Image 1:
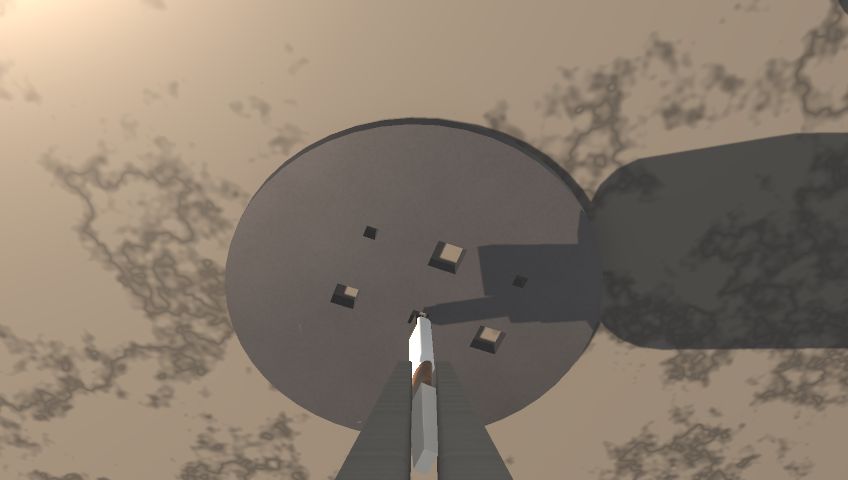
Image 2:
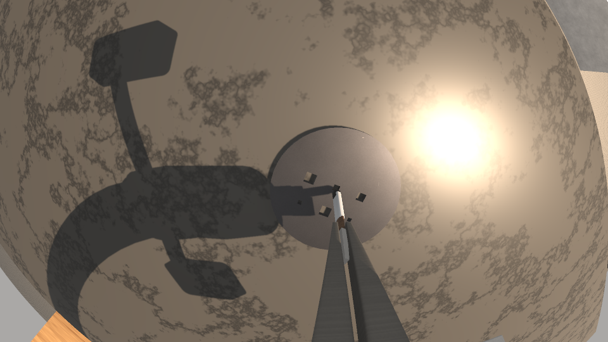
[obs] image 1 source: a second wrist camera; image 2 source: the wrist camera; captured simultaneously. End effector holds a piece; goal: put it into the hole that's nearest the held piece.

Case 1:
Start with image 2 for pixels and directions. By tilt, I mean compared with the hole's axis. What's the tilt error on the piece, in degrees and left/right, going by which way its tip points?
5° right
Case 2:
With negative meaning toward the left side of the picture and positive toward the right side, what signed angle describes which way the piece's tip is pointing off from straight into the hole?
+5°
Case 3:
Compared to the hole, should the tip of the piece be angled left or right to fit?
Left.
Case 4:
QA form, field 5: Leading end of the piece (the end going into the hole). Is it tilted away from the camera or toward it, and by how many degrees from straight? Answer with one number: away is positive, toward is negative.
-14°
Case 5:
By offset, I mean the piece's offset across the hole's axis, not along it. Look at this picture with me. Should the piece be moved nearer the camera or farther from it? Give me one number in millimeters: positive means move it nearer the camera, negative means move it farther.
+0.9 mm
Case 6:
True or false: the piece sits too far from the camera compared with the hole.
True
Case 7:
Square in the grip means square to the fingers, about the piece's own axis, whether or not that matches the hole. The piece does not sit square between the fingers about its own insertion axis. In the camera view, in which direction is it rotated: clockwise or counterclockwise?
Clockwise
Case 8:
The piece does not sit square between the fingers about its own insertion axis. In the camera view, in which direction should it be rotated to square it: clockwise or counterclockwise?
Counterclockwise
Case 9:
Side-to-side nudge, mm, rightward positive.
0.7 mm
